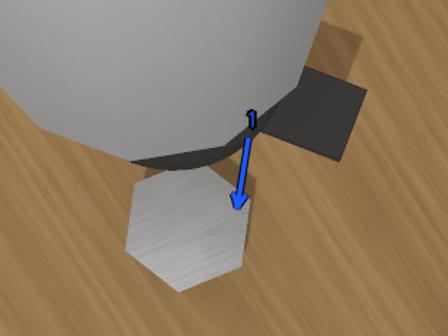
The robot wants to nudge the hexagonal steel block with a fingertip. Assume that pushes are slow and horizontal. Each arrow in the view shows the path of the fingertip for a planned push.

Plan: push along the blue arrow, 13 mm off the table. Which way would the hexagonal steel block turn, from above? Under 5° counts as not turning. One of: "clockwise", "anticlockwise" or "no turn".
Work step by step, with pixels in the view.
The push goes from [248, 139] to [237, 206].
In the view, it goes mostly down.
The center of mass is at [189, 225].
The push's line passes right of the center of mass.
Pushing down, right of the center of mass, turns it clockwise.
Answer: clockwise
